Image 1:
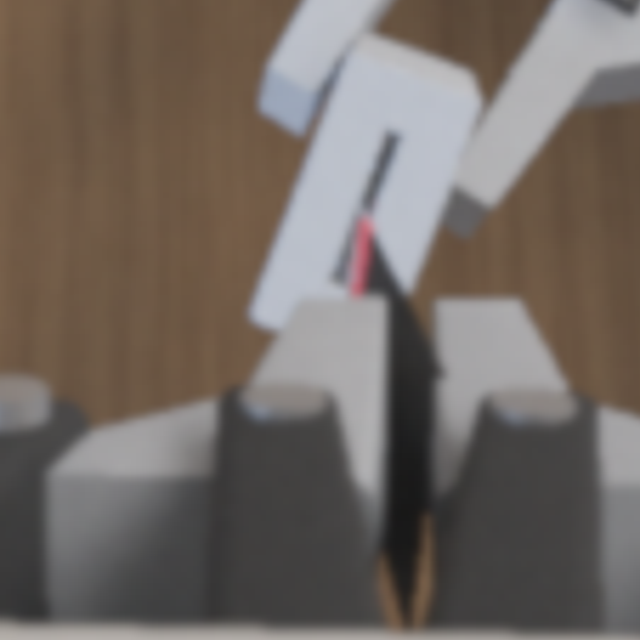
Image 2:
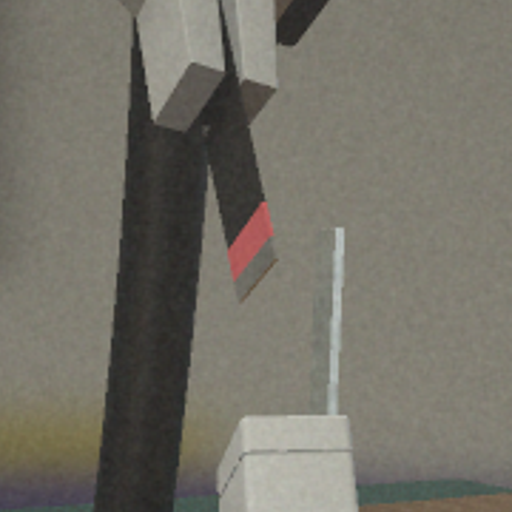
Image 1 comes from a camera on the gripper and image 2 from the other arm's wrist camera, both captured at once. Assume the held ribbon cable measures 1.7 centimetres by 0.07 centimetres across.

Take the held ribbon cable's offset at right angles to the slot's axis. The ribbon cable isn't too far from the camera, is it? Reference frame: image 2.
Yes, it is.

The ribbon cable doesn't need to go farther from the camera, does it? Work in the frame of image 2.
No, it doesn't.

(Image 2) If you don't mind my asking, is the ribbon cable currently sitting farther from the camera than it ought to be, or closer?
farther

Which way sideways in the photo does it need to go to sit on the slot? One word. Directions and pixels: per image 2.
right

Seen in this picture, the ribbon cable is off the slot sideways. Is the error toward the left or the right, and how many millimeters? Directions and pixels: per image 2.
Toward the left, 1.0 mm

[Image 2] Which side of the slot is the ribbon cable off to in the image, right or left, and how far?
Left, 1.0 mm

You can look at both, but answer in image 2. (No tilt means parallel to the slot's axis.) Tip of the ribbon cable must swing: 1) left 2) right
1

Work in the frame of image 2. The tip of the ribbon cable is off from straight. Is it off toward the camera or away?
away

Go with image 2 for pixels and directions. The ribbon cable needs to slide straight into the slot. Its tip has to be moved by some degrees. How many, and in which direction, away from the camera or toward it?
2 degrees, toward the camera.
